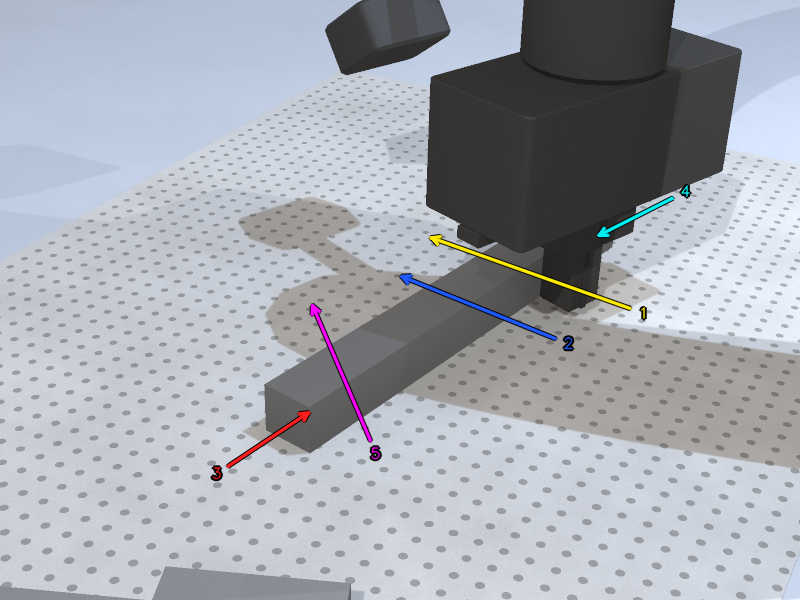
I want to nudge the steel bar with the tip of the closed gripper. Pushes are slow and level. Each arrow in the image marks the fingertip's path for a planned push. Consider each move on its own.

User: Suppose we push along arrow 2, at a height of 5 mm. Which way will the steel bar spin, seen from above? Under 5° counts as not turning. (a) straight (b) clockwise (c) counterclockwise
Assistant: c

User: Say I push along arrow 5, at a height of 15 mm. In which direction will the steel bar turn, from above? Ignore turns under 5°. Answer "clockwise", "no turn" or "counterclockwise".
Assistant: clockwise

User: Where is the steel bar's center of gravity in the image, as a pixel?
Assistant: [462, 306]

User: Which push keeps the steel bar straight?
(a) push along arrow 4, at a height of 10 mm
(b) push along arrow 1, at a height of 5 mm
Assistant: (a)
